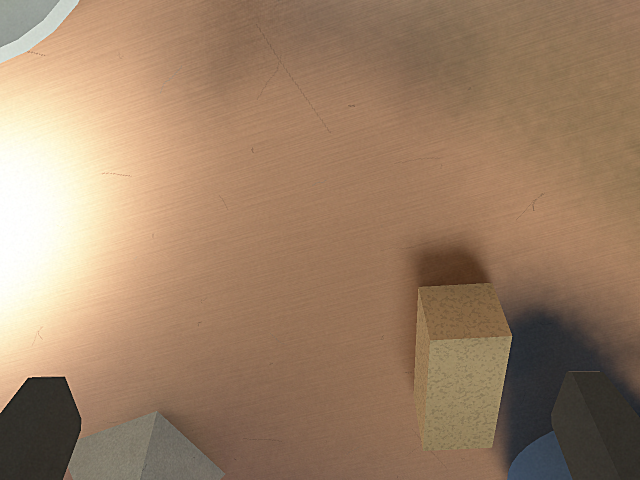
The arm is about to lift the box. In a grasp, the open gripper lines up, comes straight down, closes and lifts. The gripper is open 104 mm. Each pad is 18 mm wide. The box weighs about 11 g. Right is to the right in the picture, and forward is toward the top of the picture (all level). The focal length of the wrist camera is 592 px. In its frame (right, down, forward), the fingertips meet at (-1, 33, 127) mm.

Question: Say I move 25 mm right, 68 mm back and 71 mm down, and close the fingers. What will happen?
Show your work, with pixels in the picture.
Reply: Open fingertips: (243, 361) and (518, 358)
Their height above the table: 8 mm
Way in: clear.
The fingers overlap it by 18 mm from their tips.
Width at the pads: 25 mm
Once gripped, the pads press on it head-on.
Weight: about 11 g
Center of mass: (456, 369), 0 mm horizontally from the middle of where it's gripped
The pads can hold that.
Answer: It's held firmly, and lifts cleanly.

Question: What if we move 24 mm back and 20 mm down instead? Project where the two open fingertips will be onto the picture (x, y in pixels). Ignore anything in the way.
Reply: (120, 394) and (511, 390)
